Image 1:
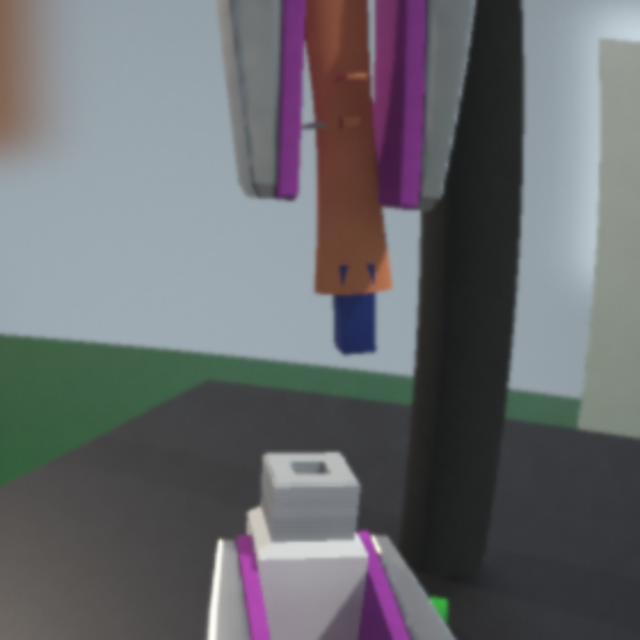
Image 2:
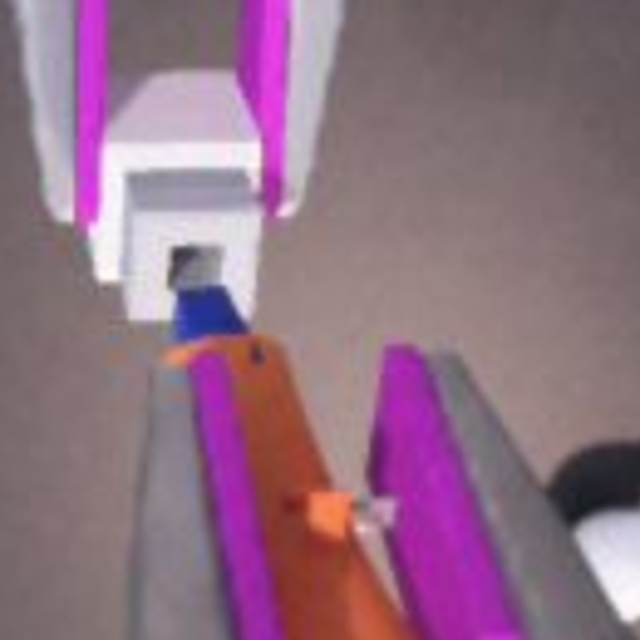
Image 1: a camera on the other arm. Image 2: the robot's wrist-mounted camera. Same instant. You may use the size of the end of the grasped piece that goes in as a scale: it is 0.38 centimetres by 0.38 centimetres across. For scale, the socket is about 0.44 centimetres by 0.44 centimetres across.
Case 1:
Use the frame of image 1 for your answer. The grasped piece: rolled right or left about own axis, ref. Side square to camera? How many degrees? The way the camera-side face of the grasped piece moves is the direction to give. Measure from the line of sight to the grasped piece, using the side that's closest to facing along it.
Can't tell exactly from this view: somewhere between 7° left and 23° right. I'd look again from closer, or from another side.

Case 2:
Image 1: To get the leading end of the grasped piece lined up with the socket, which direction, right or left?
Left

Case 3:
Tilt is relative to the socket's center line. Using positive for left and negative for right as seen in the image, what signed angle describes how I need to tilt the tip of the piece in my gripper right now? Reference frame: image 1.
4°

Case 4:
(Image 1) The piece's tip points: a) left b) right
b

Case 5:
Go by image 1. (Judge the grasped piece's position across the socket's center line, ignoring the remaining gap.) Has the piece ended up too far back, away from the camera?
No

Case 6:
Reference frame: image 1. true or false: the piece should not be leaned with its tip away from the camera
true

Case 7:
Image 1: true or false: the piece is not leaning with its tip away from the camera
false
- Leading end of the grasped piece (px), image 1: (355, 349)
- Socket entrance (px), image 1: (309, 467)
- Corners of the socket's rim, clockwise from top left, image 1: (289, 460), (323, 460), (331, 473), (295, 474)
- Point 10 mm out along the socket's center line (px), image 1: (314, 388)
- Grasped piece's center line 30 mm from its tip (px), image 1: (339, 65)
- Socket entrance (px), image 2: (195, 269)
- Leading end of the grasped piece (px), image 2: (199, 309)
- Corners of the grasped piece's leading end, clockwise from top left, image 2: (173, 288), (227, 283), (224, 330), (171, 335)
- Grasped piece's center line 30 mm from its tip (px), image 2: (327, 593)
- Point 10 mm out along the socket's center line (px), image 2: (216, 339)
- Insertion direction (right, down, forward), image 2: [-0.03, -0.44, 0.90]
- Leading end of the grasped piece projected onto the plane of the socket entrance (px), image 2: (166, 193)
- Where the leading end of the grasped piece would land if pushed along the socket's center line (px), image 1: (345, 489)
